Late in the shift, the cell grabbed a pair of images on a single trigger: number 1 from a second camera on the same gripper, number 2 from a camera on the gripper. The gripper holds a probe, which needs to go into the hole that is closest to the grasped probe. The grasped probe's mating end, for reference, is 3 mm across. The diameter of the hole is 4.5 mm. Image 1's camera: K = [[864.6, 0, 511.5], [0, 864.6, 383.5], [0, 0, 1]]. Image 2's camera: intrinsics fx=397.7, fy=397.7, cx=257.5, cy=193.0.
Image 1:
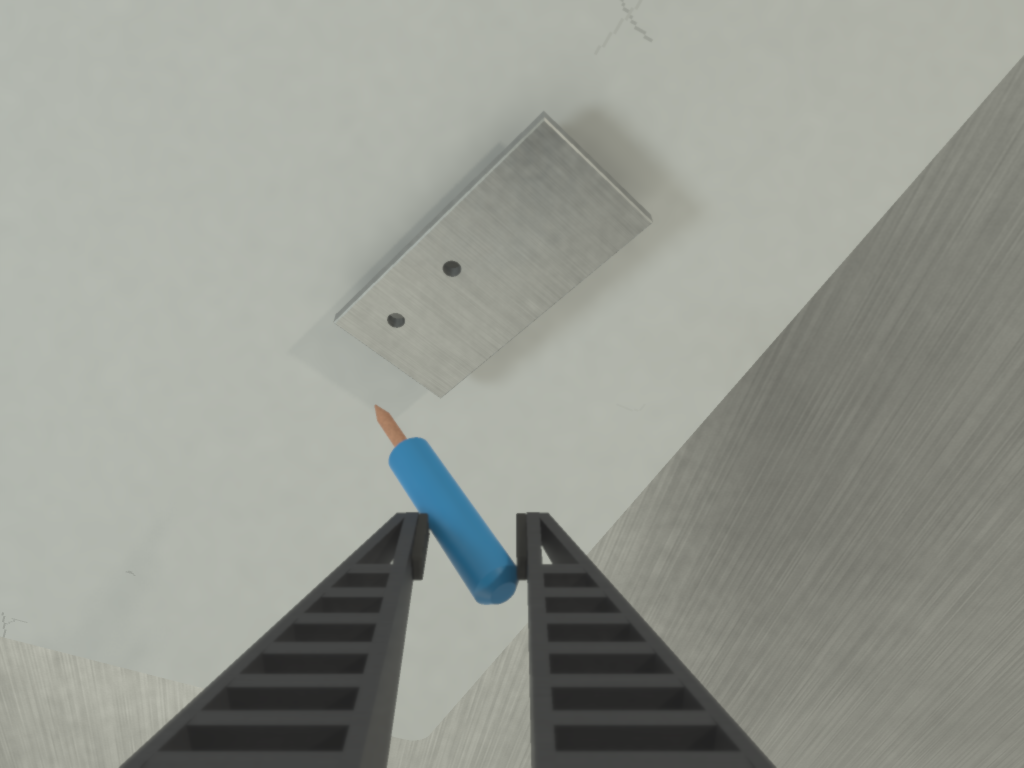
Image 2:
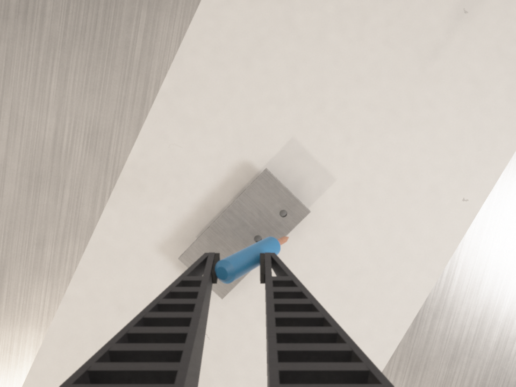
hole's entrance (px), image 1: (396, 320)
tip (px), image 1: (375, 405)
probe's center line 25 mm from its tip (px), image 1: (424, 477)
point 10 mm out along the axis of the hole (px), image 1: (391, 344)
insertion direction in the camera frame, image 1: [0.00, -0.63, 0.78]
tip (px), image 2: (288, 237)
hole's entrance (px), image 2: (283, 213)
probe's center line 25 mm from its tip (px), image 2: (263, 250)
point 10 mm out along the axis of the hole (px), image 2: (284, 217)
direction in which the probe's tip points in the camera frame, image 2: [0.49, -0.14, 0.86]
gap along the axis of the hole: 37 mm
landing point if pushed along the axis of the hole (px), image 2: (283, 220)
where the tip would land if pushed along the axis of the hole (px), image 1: (393, 306)
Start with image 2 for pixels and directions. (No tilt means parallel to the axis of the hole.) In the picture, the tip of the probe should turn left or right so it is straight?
left
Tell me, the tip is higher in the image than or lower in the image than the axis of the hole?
lower
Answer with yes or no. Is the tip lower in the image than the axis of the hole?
yes
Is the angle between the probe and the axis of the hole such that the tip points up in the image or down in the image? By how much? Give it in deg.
0.4° up
